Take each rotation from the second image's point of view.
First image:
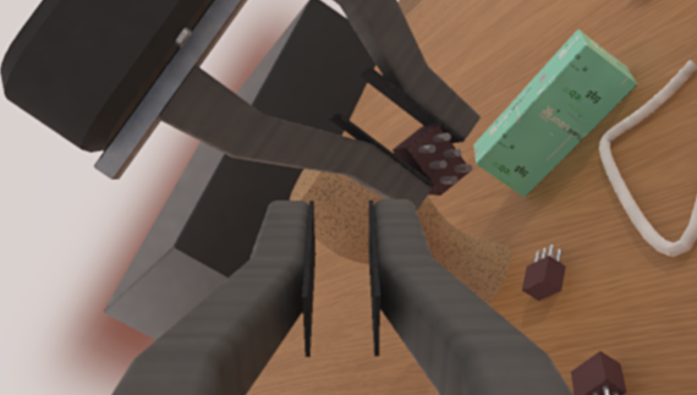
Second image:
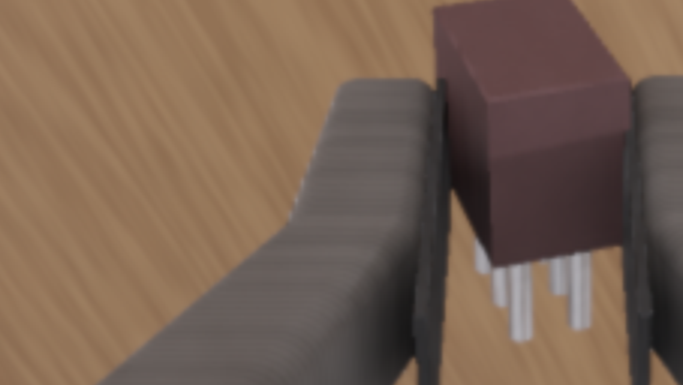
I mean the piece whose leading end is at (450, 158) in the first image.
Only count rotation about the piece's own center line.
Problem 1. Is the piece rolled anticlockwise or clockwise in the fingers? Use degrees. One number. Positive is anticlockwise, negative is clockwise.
17
